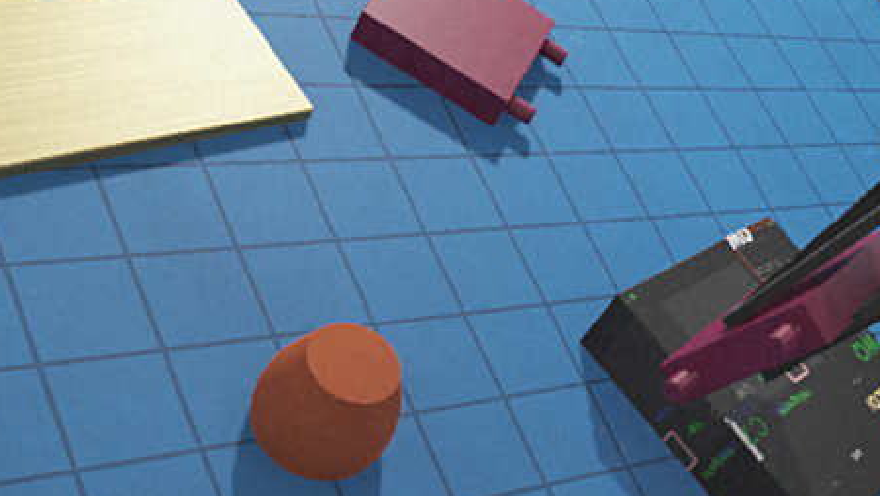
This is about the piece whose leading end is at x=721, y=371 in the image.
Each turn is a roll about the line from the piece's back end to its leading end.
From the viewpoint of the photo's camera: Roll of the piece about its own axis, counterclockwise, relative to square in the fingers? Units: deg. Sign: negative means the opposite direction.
-6
